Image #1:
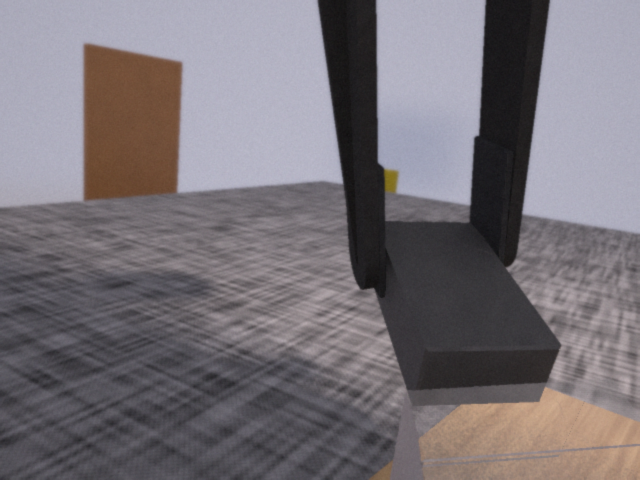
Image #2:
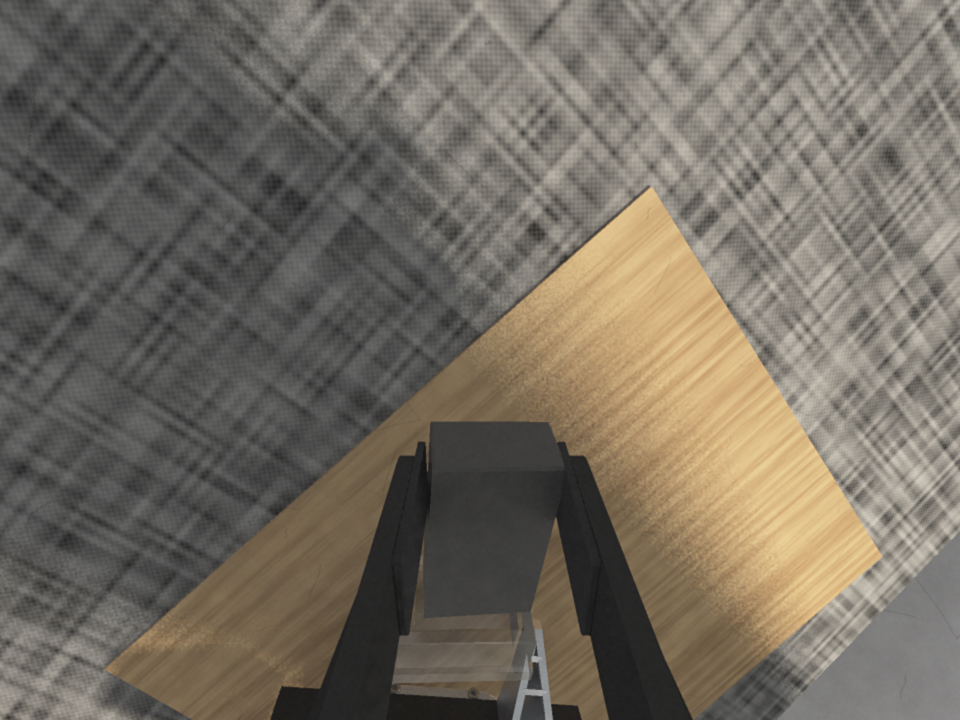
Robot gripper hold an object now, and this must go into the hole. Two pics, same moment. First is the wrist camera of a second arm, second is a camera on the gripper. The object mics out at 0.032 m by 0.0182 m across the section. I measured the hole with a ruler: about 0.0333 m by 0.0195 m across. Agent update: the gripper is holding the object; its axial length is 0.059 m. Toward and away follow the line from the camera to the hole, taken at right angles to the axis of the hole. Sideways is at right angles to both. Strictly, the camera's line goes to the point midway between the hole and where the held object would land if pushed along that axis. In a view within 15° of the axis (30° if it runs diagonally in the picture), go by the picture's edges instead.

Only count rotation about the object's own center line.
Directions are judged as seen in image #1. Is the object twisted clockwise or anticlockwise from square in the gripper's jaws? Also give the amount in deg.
clockwise, 7°
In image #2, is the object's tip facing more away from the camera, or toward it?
away
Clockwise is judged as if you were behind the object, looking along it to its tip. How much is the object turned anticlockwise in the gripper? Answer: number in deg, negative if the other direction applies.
7
